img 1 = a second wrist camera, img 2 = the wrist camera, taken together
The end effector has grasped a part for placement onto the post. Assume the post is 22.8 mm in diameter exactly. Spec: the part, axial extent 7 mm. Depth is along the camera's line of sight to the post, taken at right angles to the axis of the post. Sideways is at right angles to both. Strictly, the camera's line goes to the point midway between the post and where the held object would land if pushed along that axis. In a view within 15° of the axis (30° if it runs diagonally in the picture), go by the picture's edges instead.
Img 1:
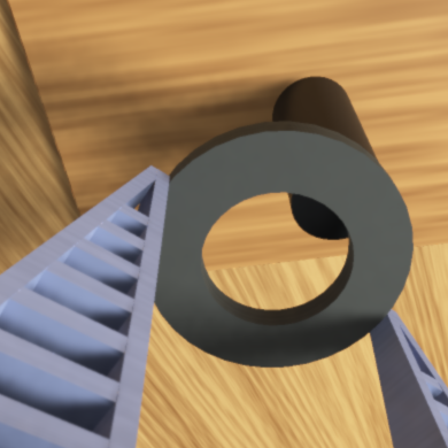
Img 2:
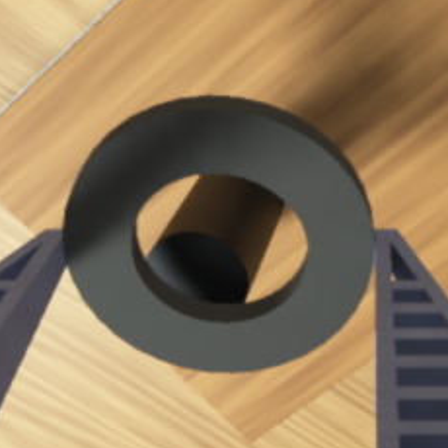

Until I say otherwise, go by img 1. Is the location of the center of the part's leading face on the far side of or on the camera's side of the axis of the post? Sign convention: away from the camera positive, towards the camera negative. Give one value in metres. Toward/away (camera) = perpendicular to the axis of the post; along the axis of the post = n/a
0.0029
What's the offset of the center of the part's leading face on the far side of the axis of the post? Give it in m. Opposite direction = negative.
0.0029
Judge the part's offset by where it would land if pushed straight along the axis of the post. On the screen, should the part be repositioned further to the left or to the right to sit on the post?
It should be repositioned further to the right.
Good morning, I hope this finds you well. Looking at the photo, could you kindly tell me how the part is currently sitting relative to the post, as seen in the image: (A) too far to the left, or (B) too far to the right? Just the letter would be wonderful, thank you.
A
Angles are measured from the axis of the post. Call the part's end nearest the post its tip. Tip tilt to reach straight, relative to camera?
9.1° toward the camera.
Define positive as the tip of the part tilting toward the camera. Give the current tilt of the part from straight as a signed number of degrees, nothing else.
-9.1
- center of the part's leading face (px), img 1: (275, 249)
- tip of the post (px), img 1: (339, 200)
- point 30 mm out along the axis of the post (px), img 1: (367, 285)
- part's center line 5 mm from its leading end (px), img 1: (276, 260)
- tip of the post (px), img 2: (195, 280)
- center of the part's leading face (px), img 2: (223, 234)
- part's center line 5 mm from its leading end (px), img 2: (220, 247)
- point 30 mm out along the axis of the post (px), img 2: (155, 355)
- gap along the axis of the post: 0.0081 m
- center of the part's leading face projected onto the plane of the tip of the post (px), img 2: (232, 217)
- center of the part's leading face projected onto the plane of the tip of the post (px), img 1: (271, 228)
